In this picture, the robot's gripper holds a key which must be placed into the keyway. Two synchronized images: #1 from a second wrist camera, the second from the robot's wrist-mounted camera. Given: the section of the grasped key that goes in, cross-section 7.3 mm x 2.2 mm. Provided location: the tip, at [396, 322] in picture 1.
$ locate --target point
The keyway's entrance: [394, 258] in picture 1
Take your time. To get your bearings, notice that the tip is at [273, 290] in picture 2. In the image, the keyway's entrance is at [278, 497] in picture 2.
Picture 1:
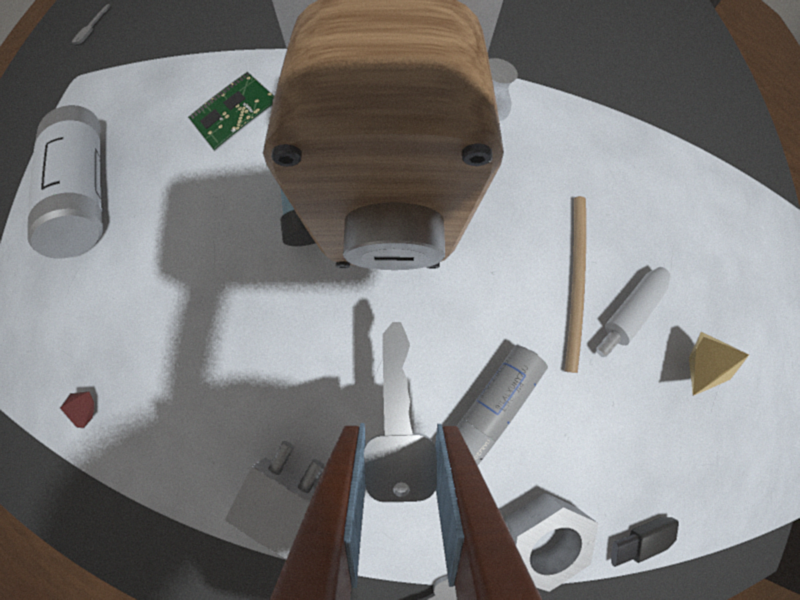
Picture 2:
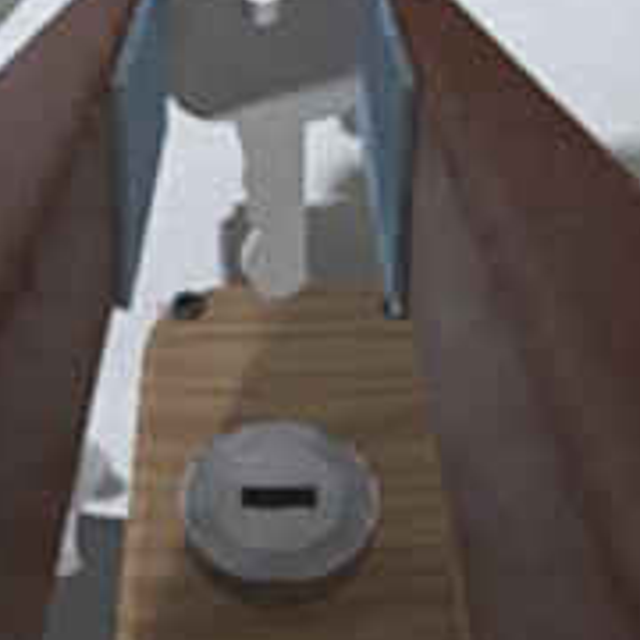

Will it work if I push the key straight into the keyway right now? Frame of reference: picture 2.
No. Move the key 1 mm right and 21 mm to the near side. Then slide it straight in.
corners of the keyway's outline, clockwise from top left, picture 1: [373, 256], [414, 256], [413, 260], [374, 260]
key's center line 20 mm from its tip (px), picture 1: [398, 401]
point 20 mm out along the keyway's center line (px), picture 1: [394, 358]
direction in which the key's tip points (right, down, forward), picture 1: [-0.03, -0.98, 0.18]
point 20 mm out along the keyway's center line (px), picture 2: [279, 401]
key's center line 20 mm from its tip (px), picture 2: [268, 171]
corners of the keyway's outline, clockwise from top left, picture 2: [240, 486], [317, 485], [317, 509], [239, 509]
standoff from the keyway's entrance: 11 mm
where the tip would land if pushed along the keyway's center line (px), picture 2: [273, 345]
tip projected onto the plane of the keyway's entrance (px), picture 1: [396, 280]

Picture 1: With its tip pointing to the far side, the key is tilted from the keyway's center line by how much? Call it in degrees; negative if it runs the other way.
0

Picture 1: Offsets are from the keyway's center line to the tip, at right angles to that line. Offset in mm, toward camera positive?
-21 mm
